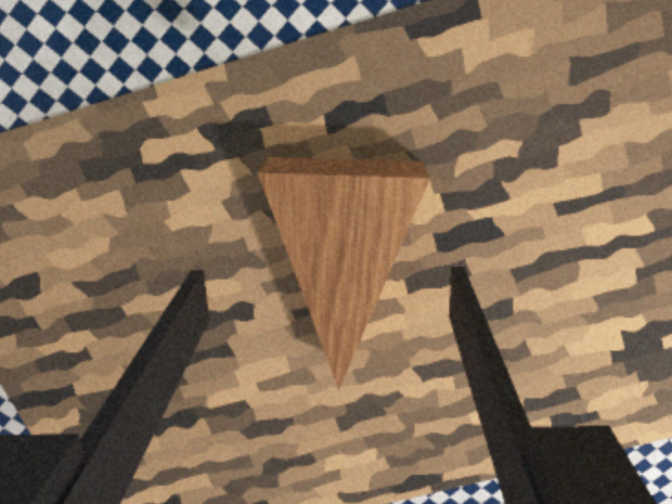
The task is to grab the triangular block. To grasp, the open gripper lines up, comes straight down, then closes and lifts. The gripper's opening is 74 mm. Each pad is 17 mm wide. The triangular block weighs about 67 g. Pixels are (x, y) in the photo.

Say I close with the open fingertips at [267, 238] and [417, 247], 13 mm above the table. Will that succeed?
Yes.
